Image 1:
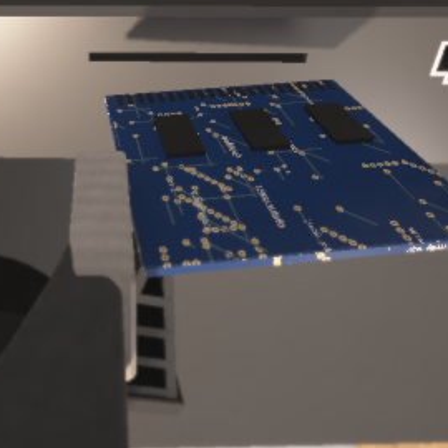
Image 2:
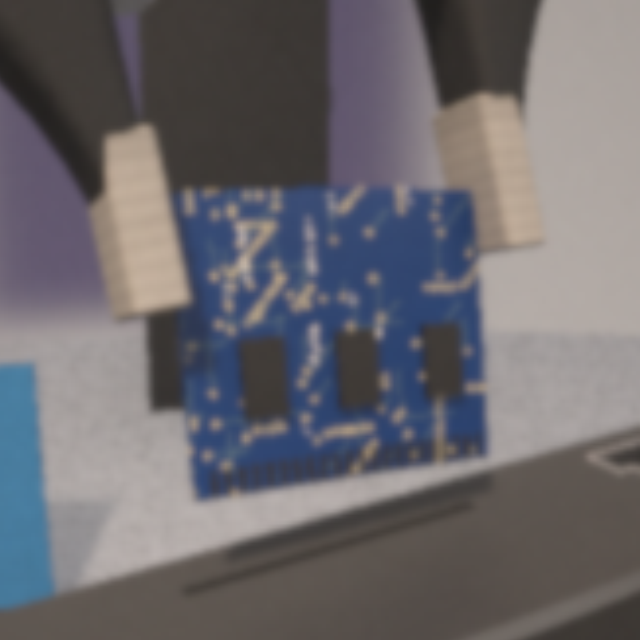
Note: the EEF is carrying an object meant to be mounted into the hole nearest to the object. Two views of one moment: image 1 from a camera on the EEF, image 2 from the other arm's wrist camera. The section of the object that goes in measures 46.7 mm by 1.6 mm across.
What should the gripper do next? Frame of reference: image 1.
Swing the object's back end 9° left and 7° farther from the camera, pivoting on its leading end. Shift the object 2.6 mm left and 1.5 mm closer to the camera. Then guide it straight in.
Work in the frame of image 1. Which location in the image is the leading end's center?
(220, 90)
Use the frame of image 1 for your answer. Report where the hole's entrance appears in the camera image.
(196, 57)
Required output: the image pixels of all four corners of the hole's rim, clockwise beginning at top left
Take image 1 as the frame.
(88, 52), (307, 53), (305, 62), (88, 61)
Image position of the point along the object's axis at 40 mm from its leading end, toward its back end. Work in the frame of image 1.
(328, 254)
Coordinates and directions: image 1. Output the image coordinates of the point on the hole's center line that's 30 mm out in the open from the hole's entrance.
(227, 166)
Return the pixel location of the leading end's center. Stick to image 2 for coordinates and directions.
(352, 476)
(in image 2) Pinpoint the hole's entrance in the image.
(337, 545)
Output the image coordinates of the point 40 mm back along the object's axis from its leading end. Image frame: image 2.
(330, 190)
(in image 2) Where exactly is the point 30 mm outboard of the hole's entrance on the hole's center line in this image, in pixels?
(317, 343)
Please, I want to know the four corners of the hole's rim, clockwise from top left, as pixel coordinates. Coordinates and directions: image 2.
(180, 588), (468, 501), (477, 507), (186, 596)
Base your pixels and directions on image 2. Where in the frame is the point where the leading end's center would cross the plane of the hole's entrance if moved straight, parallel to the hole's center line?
(357, 541)
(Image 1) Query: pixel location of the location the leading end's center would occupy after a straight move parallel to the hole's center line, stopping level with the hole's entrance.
(210, 59)
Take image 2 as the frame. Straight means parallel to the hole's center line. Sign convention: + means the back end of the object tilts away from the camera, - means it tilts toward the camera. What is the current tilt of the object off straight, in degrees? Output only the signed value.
+12
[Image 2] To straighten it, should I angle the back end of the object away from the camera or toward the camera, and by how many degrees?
Toward the camera, 12 degrees
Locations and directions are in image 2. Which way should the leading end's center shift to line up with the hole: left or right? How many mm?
left, 2.9 mm
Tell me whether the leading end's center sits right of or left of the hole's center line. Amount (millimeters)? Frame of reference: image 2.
right, 2.9 mm
